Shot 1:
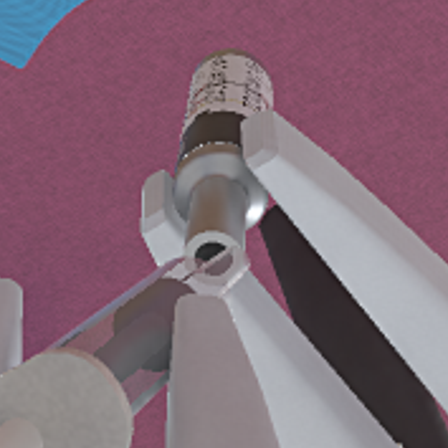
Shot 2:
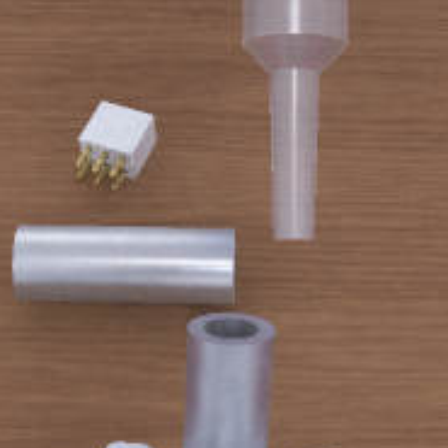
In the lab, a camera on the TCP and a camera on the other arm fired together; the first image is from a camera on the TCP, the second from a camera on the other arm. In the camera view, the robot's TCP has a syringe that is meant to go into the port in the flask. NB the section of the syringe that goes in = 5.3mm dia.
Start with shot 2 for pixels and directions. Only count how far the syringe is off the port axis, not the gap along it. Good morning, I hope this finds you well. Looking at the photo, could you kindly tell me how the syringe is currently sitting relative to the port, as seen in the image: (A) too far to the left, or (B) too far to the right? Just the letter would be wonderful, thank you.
B

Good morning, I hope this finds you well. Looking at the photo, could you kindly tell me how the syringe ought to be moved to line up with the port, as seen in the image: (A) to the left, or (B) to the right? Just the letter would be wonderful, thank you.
A

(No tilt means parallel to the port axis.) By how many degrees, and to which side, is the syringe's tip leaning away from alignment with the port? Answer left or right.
3 degrees, right

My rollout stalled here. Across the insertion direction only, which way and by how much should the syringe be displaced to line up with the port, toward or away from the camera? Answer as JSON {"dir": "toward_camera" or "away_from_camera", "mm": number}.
{"dir": "toward_camera", "mm": 2}

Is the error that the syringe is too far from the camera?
Yes

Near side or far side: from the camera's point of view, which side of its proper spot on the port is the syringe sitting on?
Far side

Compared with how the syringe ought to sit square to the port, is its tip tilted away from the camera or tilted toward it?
Toward it

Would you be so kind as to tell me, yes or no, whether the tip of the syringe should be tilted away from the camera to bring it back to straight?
Yes

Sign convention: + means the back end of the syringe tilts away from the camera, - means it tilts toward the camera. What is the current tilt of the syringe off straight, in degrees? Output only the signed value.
+20
